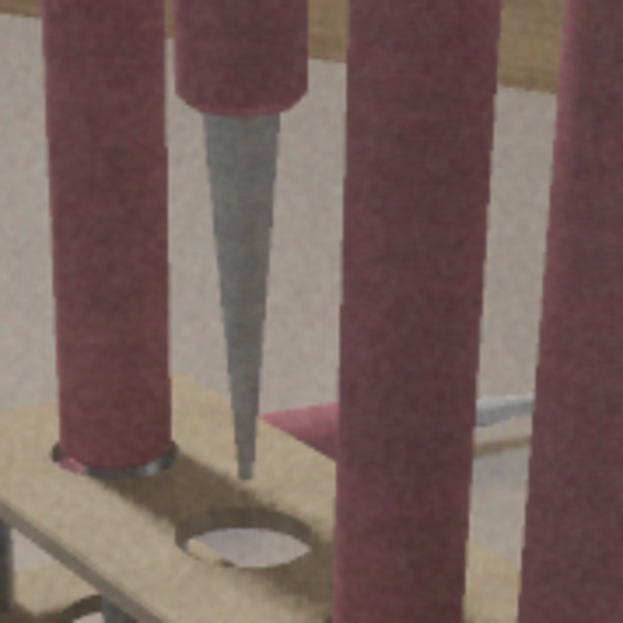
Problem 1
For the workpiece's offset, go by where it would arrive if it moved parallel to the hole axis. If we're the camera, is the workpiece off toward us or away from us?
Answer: away from us
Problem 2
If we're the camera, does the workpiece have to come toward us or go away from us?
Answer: toward us
